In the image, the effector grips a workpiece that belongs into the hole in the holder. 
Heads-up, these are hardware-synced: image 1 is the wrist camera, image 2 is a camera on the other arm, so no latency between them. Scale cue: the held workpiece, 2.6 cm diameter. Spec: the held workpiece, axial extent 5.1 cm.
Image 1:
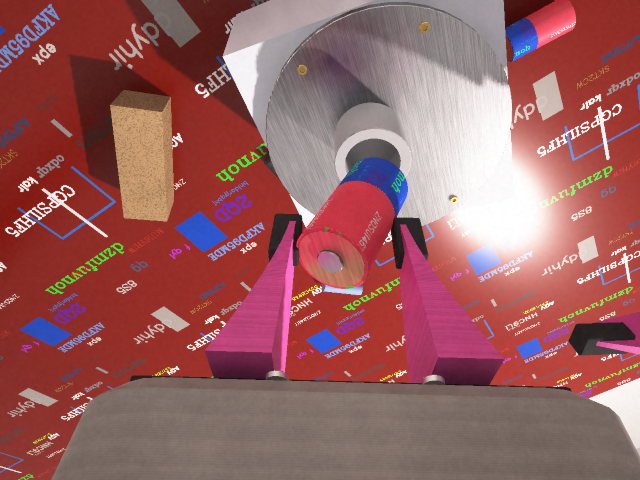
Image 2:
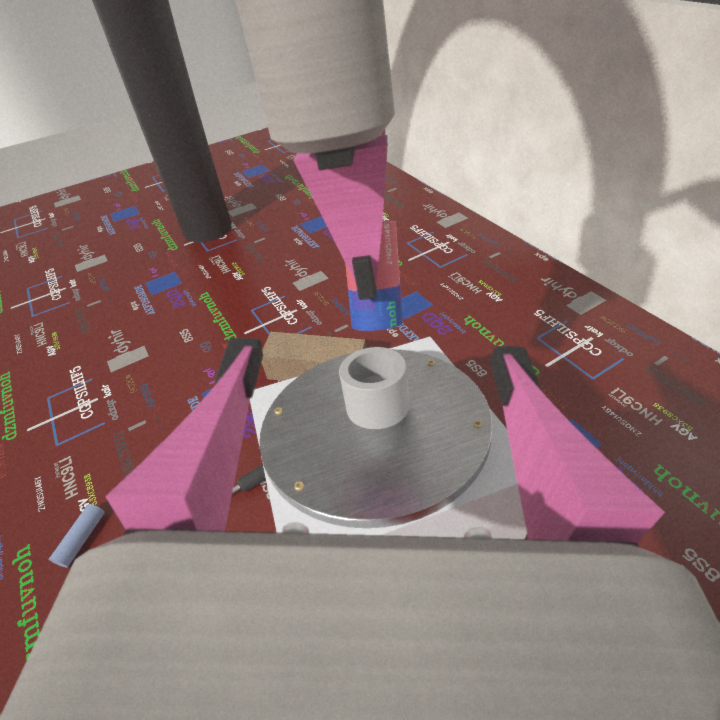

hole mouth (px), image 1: (372, 164)
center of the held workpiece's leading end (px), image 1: (377, 185)
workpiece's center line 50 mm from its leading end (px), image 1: (331, 260)
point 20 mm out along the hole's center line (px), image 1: (375, 187)
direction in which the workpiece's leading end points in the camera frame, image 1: [0.39, -0.58, 0.72]
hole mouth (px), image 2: (372, 367)
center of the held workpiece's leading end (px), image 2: (377, 325)
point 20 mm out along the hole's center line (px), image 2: (368, 337)
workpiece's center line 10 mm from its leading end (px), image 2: (375, 305)
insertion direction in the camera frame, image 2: [0.13, 0.78, 0.61]
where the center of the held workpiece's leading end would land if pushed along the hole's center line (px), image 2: (382, 366)
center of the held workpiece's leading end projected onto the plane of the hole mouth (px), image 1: (373, 153)
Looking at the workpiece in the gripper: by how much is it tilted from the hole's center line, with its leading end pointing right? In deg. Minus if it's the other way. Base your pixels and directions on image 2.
-2
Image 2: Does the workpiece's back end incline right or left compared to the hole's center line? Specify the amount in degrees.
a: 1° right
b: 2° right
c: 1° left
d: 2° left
b
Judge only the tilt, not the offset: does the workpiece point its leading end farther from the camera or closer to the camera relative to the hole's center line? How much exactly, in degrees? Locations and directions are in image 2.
closer, 22°
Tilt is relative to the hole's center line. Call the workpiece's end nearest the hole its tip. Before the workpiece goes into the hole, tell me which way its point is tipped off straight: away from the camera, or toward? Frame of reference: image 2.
Toward
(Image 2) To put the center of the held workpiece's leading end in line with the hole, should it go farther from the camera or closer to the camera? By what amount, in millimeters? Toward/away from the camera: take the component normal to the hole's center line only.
farther, 0.3 mm
